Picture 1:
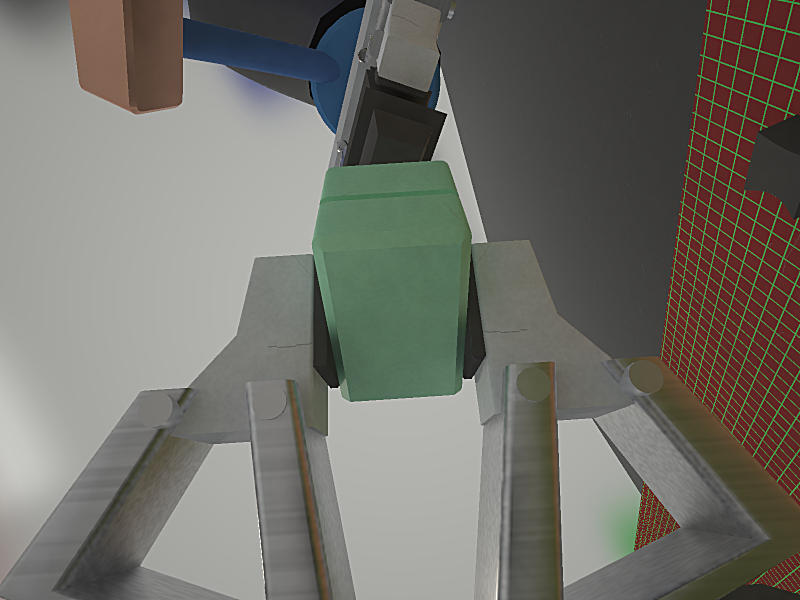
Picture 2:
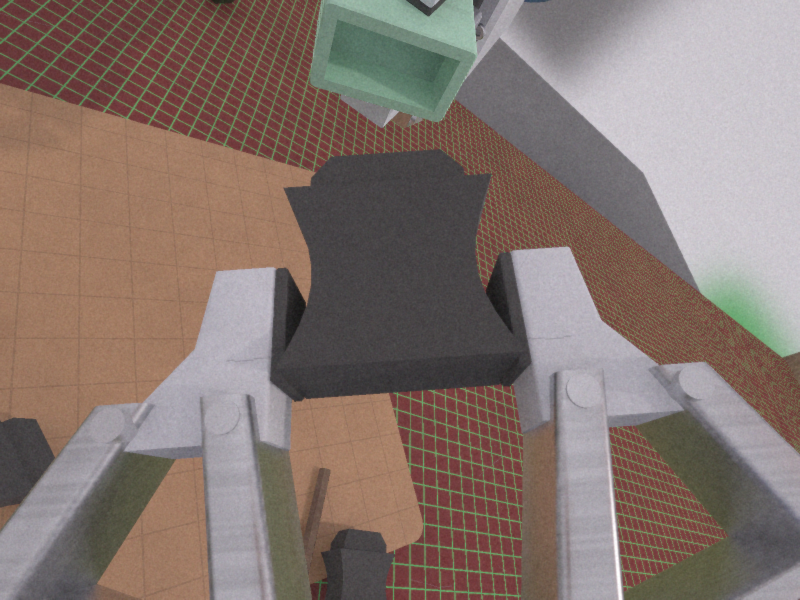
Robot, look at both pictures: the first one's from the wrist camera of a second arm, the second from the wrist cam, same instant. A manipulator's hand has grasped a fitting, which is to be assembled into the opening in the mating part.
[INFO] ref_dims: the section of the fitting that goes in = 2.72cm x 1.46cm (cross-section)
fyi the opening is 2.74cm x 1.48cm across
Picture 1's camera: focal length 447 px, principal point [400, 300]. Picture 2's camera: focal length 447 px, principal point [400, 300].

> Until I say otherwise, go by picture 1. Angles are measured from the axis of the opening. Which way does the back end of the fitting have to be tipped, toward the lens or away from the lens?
Toward the lens
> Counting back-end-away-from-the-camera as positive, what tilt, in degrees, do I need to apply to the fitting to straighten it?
-5 degrees
